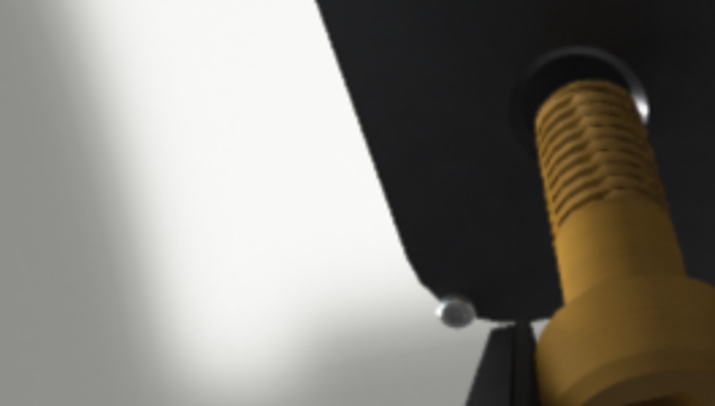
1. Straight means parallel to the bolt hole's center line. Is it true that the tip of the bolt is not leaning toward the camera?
No

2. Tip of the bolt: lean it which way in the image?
Right

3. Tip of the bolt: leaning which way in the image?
Left

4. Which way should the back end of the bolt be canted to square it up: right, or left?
It should be canted left.

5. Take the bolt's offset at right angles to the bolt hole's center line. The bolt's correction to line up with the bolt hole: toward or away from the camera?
Away

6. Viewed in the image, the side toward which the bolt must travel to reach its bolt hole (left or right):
Left

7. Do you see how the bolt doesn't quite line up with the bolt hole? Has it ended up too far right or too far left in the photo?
It's ended up too far right.

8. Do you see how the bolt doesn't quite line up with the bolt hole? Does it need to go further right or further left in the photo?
It needs to go further left.
